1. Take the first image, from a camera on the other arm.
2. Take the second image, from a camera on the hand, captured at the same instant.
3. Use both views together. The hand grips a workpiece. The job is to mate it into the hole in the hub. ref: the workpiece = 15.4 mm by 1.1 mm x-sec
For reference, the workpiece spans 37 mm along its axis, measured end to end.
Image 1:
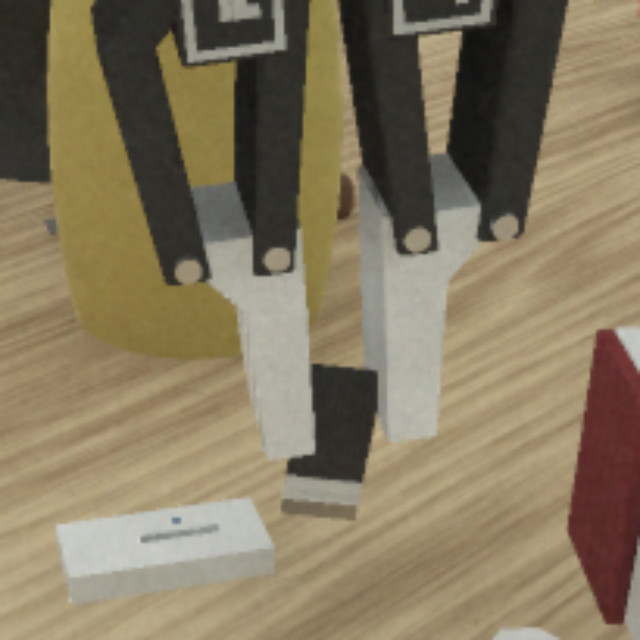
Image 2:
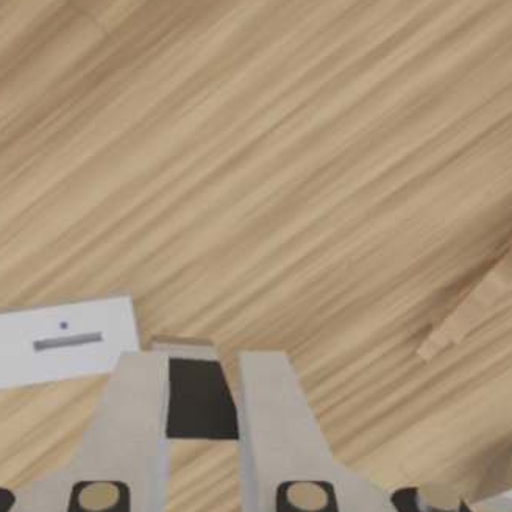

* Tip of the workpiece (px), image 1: [317, 515]
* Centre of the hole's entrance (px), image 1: [181, 532]
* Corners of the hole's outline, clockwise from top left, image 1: [139, 535], [219, 523], [222, 530], [141, 542]
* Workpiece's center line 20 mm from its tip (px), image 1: [331, 438]
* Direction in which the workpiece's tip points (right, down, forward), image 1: [-0.08, 0.78, 0.62]
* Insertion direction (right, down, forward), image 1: [0.01, 0.87, 0.49]
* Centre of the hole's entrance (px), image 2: [67, 341]
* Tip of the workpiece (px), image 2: [181, 338]
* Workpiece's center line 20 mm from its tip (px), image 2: [193, 385]
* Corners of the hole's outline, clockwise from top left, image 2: [32, 342], [100, 331], [102, 341], [35, 351]
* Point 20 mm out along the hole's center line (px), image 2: [52, 375]
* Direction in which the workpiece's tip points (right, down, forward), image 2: [-0.17, -0.47, 0.87]
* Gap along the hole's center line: 2 mm
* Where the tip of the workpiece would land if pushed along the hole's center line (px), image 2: [181, 336]
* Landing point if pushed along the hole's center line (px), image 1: [317, 521]

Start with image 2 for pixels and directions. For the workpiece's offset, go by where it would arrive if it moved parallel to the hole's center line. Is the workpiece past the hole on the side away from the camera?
No

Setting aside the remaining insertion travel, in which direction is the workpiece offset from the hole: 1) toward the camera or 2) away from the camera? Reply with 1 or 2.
1

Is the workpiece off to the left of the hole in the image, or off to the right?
It's off to the right.

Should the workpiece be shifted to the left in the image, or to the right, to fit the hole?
It should be shifted to the left.

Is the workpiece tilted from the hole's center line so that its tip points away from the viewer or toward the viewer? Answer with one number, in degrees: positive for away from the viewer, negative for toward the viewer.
-8

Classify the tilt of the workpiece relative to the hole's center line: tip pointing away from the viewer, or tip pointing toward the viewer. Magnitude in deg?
8° toward

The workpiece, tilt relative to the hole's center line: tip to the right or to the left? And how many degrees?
6° left

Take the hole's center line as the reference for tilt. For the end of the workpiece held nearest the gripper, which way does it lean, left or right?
right

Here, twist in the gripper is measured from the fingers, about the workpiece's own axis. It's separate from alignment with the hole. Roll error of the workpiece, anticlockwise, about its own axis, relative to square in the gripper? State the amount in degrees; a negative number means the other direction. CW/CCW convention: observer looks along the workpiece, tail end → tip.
-10

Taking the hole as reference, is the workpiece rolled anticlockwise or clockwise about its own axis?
Clockwise

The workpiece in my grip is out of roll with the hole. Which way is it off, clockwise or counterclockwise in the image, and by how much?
Clockwise, by 16°.
